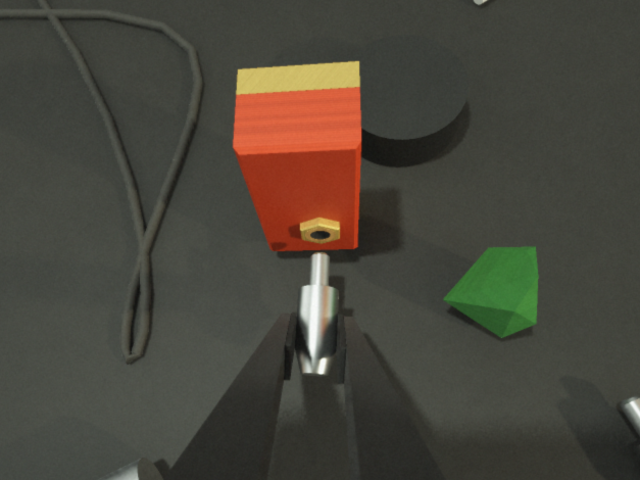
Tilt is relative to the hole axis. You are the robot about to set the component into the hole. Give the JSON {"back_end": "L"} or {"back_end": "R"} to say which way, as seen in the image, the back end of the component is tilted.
{"back_end": "L"}
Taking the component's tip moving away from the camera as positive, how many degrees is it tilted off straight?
-4°
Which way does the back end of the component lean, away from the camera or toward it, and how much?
Away from the camera, 4 degrees.
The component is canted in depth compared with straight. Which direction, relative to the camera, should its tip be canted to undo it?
Away from the camera
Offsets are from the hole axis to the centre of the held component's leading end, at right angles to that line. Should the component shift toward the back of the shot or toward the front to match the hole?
Toward the front
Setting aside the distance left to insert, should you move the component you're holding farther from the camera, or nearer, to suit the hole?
Nearer
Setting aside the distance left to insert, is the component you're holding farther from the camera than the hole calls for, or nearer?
Farther
